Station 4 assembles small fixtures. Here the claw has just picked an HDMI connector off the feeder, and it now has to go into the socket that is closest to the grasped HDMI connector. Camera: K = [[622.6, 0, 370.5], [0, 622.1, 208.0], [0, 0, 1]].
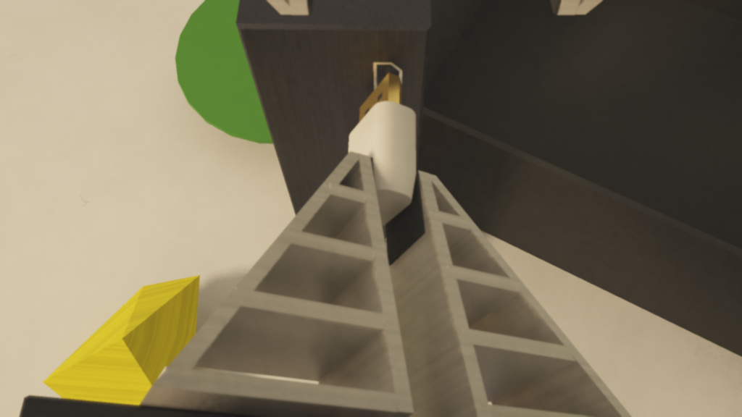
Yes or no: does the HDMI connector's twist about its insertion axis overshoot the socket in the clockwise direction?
Yes
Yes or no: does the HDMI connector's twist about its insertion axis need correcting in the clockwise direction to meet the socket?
No
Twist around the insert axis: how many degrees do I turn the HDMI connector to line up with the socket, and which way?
29°, counterclockwise
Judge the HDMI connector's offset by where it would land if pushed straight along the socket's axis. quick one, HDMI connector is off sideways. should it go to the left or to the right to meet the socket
to the right
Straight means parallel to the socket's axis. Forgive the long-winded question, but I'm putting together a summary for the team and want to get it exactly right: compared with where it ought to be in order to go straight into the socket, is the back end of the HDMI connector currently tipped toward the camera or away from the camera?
Toward
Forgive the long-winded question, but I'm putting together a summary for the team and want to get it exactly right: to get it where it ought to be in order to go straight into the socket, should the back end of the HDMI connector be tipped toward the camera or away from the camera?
Away
